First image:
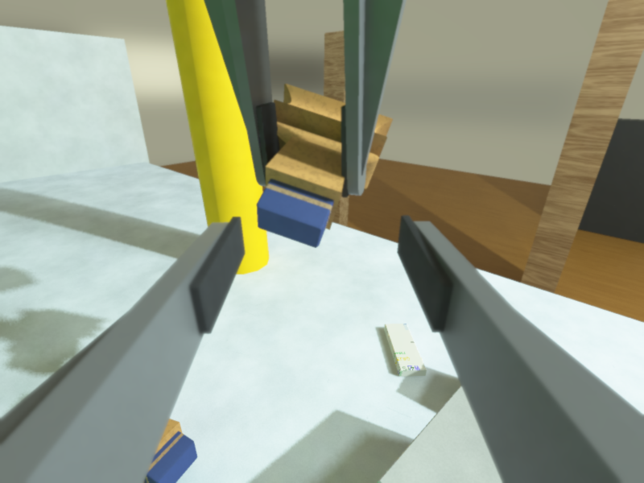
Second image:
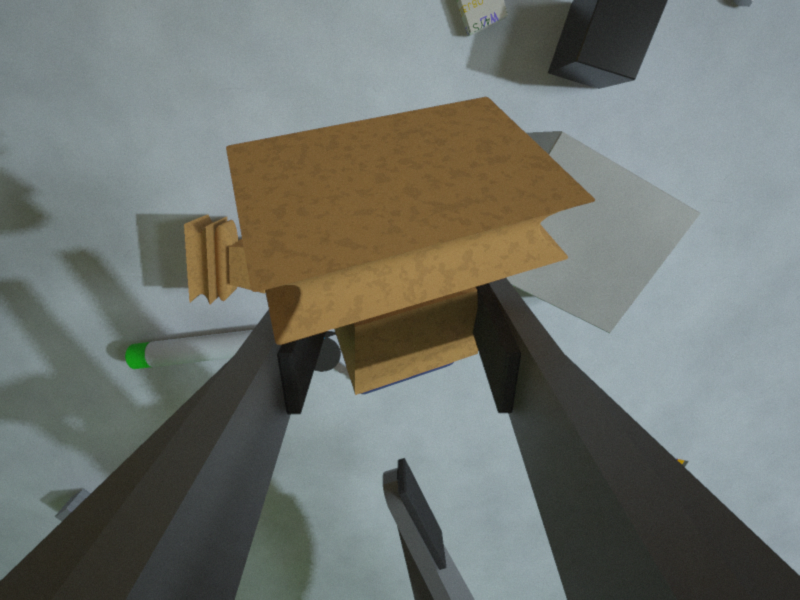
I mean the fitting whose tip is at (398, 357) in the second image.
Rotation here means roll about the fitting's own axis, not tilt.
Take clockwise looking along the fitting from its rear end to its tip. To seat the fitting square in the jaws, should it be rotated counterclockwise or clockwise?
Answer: clockwise
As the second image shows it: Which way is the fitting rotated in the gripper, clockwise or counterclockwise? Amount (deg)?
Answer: counterclockwise, 20°
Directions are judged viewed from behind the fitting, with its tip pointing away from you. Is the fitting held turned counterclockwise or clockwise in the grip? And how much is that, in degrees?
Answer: counterclockwise, 20°
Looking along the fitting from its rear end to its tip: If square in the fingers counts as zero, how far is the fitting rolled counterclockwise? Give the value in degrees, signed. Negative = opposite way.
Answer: 20
